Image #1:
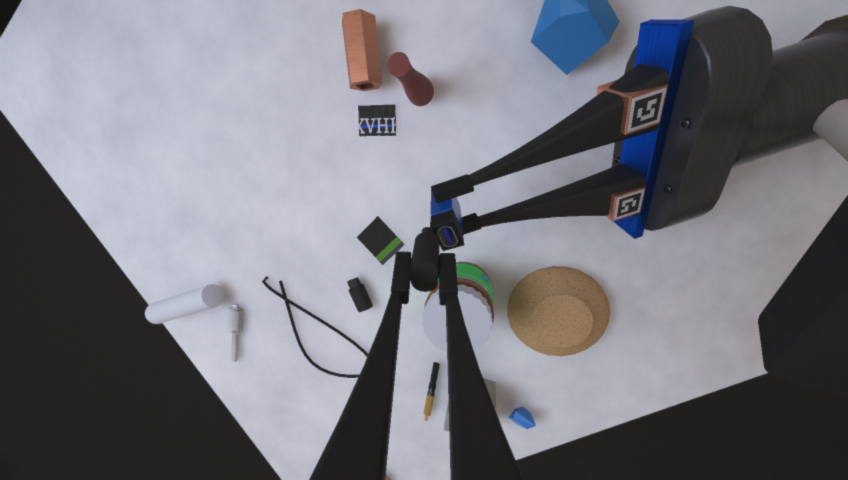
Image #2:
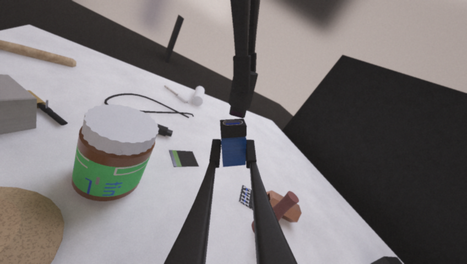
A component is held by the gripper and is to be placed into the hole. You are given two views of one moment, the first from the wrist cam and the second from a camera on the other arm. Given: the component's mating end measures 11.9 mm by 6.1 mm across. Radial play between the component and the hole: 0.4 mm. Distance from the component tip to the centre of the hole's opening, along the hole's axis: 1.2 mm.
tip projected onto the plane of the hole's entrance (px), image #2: (237, 116)
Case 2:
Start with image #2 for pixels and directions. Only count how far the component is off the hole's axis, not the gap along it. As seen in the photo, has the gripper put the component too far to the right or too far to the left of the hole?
It has put it too far to the right.
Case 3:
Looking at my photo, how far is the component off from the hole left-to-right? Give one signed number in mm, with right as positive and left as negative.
+3.0 mm
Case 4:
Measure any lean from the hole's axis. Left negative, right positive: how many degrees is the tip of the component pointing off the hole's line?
-11°
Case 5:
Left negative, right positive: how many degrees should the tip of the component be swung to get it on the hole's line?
11°
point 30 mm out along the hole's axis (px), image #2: (232, 77)
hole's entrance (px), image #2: (232, 122)
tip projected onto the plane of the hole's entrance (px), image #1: (428, 235)
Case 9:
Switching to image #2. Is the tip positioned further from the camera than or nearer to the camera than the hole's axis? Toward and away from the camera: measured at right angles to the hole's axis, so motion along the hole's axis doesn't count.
further
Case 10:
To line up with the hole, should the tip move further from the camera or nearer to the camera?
nearer
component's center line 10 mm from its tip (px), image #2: (239, 102)
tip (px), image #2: (237, 115)
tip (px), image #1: (428, 237)
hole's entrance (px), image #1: (447, 236)
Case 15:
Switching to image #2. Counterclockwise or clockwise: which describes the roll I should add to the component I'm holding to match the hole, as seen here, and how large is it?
Counterclockwise, 19°.
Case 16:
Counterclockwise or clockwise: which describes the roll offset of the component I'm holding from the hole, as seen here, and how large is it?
Clockwise, 19°.
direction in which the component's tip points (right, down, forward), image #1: [0.06, -0.51, 0.86]
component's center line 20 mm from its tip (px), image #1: (425, 261)
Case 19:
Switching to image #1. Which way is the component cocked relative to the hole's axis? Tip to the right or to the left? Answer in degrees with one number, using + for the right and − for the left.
1
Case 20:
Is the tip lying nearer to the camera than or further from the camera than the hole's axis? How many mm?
0.8 mm nearer
